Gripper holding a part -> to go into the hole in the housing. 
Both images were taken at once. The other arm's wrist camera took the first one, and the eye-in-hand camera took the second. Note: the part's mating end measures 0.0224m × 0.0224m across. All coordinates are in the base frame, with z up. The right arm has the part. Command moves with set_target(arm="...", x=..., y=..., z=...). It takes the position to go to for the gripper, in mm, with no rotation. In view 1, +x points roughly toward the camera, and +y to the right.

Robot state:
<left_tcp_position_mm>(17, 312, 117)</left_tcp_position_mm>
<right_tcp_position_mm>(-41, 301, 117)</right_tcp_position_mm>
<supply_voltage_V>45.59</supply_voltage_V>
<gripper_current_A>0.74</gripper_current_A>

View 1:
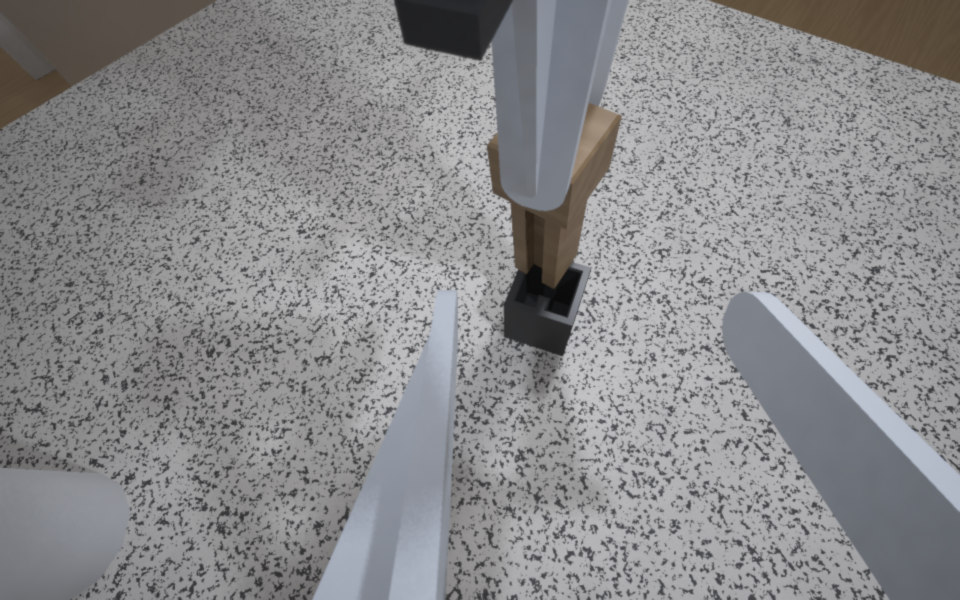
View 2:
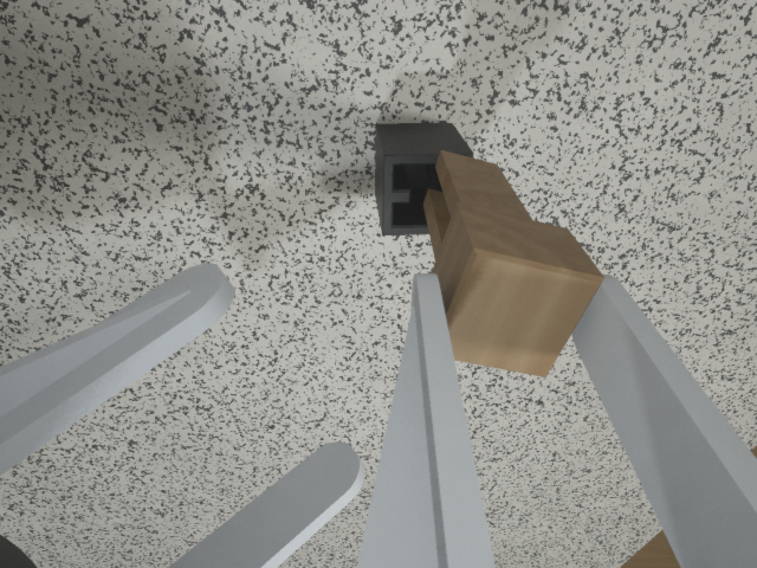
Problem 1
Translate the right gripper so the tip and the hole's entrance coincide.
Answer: set_target(arm="right", x=-28, y=302, z=116)

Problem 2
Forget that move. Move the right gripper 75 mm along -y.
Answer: set_target(arm="right", x=-41, y=226, z=117)

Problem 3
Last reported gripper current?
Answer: 0.74 A
